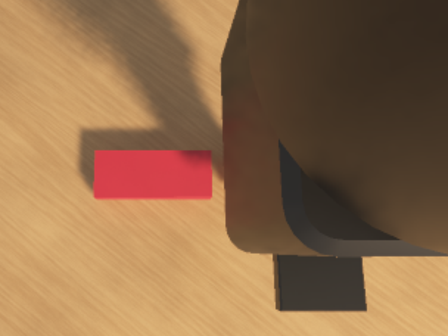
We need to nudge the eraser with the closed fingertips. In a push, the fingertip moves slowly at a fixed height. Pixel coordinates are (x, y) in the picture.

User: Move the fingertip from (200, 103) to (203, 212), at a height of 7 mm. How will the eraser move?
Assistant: It slides, and turns clockwise by about 50° (seen from above).
